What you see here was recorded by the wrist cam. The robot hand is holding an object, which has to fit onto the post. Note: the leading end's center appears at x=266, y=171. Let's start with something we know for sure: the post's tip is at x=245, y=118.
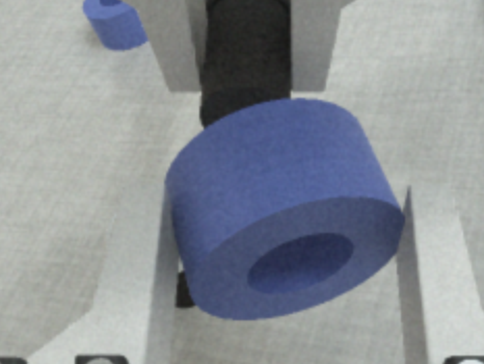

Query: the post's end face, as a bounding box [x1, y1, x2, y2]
[199, 86, 290, 147]
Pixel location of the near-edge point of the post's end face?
x=245, y=86
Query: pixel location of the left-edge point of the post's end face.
x=199, y=116
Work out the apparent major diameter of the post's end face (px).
91
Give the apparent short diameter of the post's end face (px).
61
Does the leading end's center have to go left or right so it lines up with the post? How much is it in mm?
4.3 mm left
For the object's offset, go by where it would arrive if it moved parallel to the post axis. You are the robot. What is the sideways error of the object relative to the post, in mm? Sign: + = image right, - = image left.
+4.3 mm
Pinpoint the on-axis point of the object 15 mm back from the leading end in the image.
x=291, y=239
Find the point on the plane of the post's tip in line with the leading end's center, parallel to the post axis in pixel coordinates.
x=267, y=117
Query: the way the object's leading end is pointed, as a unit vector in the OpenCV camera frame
[-0.30, -0.82, 0.48]
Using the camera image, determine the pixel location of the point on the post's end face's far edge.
x=244, y=147
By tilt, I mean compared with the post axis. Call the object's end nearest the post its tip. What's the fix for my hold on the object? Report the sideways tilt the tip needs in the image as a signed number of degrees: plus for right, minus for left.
18°
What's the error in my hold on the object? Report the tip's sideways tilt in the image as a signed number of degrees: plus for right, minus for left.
-18°
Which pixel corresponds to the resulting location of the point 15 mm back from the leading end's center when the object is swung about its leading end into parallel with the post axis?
x=264, y=242
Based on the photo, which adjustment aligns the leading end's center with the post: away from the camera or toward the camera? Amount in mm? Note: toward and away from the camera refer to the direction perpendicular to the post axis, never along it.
0.6 mm away
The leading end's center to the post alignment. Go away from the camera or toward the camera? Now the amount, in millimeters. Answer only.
0.6 mm away
